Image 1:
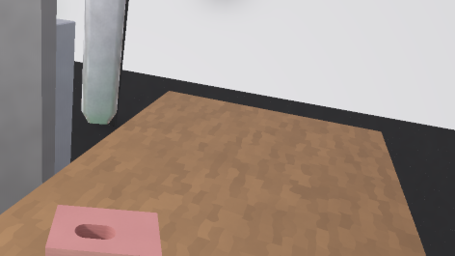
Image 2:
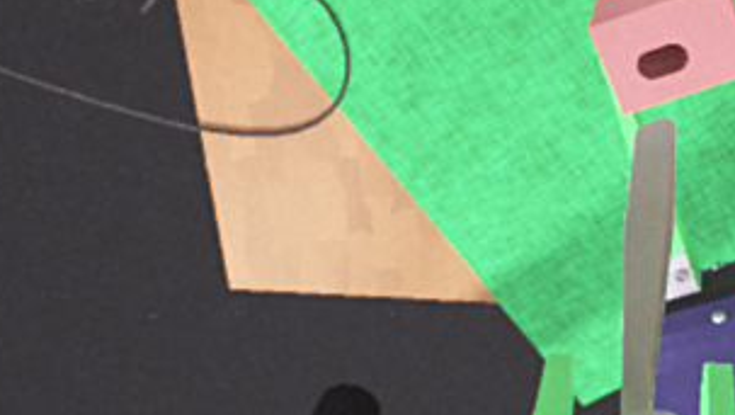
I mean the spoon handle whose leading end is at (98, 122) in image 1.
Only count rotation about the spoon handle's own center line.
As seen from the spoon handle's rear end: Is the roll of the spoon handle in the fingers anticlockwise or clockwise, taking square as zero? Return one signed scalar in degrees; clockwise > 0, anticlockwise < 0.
-23
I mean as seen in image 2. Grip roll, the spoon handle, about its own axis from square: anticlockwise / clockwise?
Anticlockwise
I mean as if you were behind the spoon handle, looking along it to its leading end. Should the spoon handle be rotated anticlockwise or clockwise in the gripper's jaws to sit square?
Clockwise
